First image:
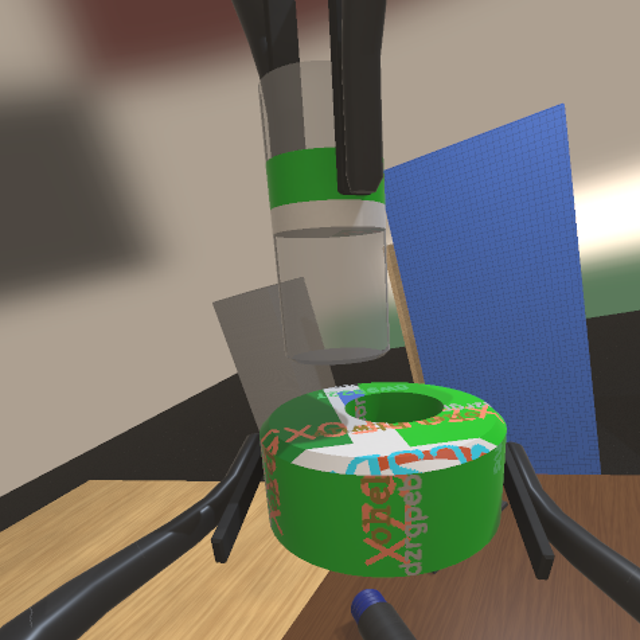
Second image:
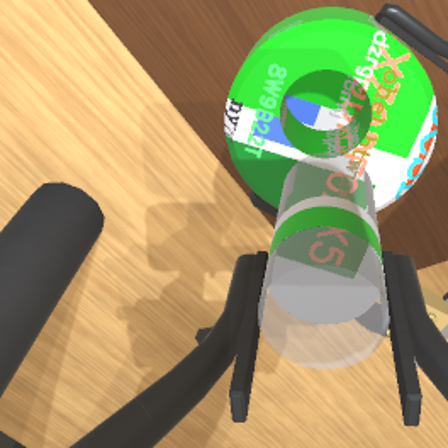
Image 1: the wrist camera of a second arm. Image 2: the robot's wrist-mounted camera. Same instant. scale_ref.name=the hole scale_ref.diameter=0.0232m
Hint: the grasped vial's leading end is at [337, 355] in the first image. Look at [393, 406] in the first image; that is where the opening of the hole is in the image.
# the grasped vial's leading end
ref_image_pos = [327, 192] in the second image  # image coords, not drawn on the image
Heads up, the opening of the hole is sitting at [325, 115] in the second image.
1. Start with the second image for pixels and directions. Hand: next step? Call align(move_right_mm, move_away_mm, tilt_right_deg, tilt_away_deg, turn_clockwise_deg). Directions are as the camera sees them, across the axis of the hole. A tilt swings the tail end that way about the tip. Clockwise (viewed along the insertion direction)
align(-0.3, -14.4, 1, 0, 0)
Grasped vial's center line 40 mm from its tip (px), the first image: [323, 137]
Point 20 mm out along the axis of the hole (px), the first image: [392, 319]
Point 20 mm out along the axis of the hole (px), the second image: [325, 144]
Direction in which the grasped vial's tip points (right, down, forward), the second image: [0.08, -0.46, 0.89]
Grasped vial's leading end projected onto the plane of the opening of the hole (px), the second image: [327, 168]
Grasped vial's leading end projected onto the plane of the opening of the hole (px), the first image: [341, 419]

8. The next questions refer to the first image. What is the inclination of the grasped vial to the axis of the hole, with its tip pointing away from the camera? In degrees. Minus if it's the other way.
-1.2
